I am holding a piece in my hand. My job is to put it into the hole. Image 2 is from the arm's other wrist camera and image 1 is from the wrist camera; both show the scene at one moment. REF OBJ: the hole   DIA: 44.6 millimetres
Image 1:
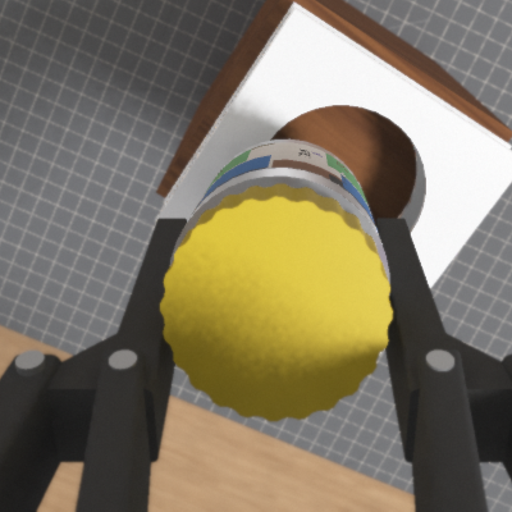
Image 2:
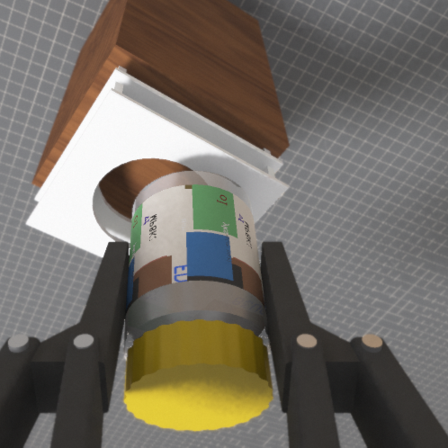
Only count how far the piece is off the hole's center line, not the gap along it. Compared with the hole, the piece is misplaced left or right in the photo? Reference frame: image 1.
Left
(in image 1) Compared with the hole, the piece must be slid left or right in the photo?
Right
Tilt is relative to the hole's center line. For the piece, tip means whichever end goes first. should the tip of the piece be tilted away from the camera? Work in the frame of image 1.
no
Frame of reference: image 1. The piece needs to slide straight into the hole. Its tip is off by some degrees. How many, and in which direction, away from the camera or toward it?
7.3 degrees, away from the camera.
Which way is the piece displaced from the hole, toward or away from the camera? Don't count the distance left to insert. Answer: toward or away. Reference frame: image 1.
away
